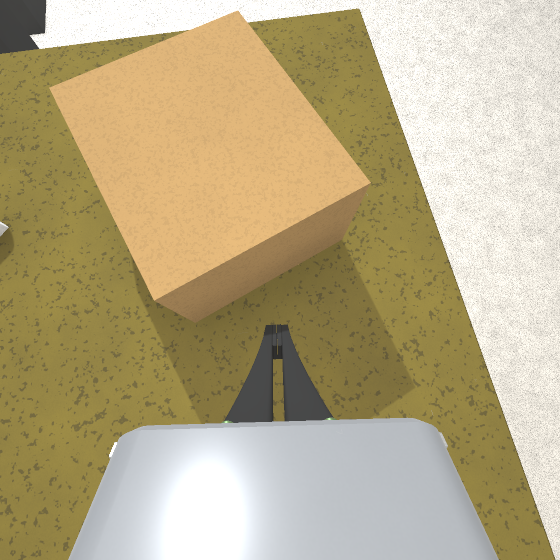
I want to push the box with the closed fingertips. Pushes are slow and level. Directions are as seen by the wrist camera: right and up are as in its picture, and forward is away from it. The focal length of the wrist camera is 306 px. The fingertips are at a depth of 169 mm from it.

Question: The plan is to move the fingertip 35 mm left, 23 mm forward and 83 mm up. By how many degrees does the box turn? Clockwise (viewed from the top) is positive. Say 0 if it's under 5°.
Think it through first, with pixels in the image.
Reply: The push goes from [276, 330] to [221, 192].
In the image, it goes mostly up.
The center of mass is at [215, 174].
The push's line passes through the center of mass.
Pushing up, through the center of mass, slides it with almost no turn.
Answer: 0
